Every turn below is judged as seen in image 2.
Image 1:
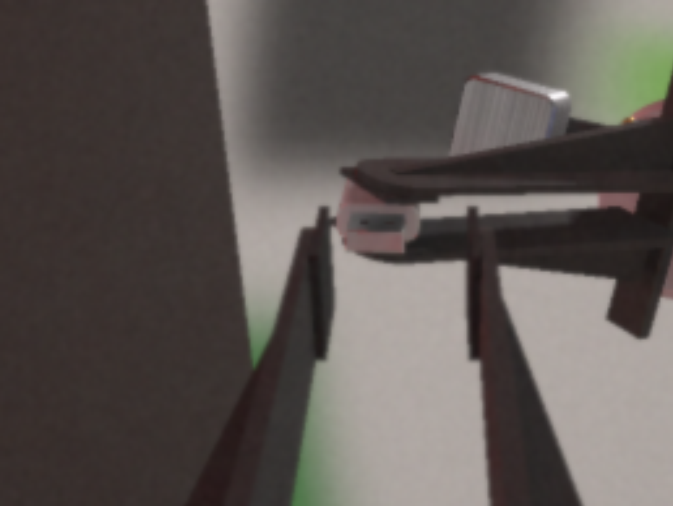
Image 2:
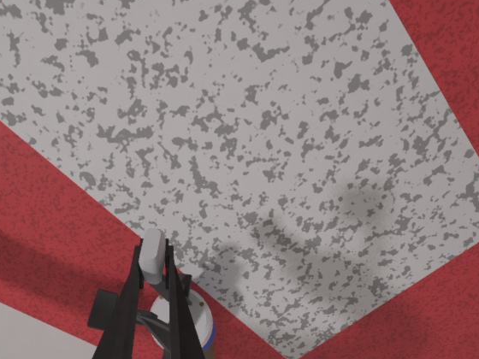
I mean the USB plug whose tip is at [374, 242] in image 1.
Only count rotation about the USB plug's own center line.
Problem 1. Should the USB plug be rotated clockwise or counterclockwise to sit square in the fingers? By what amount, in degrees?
Counterclockwise, 10°
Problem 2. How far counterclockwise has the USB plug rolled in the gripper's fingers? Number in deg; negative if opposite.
-10
